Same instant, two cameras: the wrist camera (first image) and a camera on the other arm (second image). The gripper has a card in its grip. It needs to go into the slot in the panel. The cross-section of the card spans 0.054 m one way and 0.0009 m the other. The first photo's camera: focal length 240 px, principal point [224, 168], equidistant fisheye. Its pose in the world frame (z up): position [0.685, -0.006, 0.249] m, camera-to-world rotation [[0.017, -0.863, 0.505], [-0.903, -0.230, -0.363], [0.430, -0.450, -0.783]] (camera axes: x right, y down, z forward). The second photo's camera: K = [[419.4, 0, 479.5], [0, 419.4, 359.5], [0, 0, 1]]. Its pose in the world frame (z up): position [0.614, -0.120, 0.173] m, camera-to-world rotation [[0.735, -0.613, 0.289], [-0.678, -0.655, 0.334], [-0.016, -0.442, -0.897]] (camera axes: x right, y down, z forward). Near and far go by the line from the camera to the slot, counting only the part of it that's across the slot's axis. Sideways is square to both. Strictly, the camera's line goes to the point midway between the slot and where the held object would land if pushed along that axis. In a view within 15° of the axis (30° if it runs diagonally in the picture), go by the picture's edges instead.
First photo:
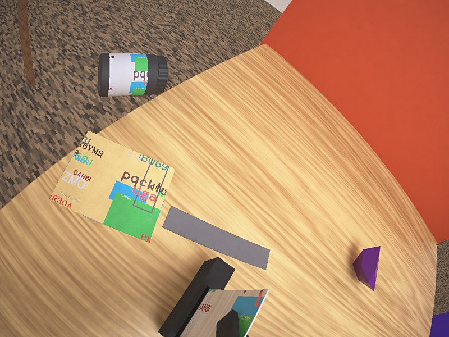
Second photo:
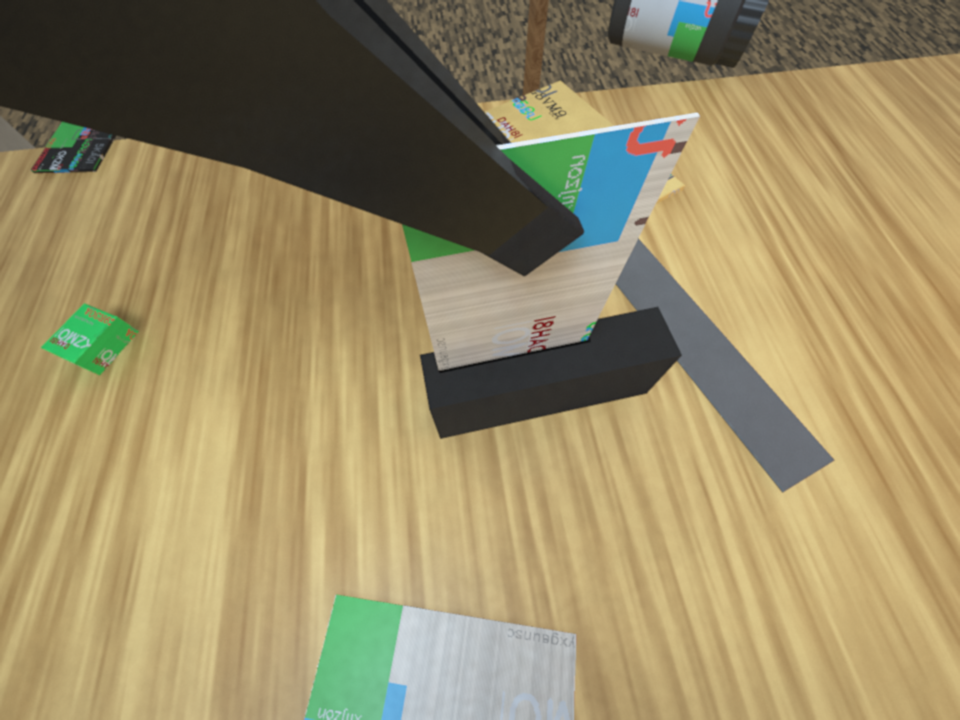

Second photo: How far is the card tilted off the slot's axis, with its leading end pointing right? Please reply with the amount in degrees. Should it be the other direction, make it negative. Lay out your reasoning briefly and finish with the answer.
Leading end at [513, 353]
50 mm back along its center line: [527, 268]
If it were straight, that would be at [525, 261]
The difference has a component of 2.9 px right
At about 4.08 px/mm, that's 2.9 / 4.08 = 0.7 mm
Its back end leans asin(0.7 / 50) = 1° that way, so its leading end points left
=> -1
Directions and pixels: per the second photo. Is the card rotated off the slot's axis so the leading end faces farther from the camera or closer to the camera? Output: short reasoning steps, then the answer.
If it were straight, the card would be seen about 27° from end-on
It's seen about 25° from end-on
Its back end leans 27 - 25 = 2° closer to the camera, so its leading end points farther from the camera
=> Farther
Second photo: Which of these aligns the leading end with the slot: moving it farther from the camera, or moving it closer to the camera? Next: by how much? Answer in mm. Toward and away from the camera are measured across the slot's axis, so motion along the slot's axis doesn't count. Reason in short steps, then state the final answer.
The second photo: leading end at [513, 353], slot at [515, 353]
The first photo: leading end at [194, 314], slot at [193, 312]
Let g be the gap along the axis, d the offset away from the second photo's camera, and s the offset to the right in the second photo
s ≈ -0.6 mm
In the second photo it looks -0.3 mm out along the axis: 0.46 g + 0.89 d = -0.3
In the first photo it looks 1.8 mm out along the axis: 0.32 g - 0.74 d + 0.59 s = 1.8
Solving: g = 2.7 mm, d = -1.7 mm
=> Farther, 1.7 mm
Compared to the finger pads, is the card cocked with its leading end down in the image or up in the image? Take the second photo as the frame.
Up
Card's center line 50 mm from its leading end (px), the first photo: [220, 321]
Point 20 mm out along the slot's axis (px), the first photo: [200, 314]
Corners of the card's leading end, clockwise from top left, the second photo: [442, 367], [582, 338], [583, 340], [442, 369]
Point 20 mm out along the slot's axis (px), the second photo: [519, 324]
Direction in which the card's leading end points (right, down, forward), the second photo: [0.01, 0.40, 0.91]
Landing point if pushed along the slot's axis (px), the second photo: [513, 357]
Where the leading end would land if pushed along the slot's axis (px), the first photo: [193, 313]
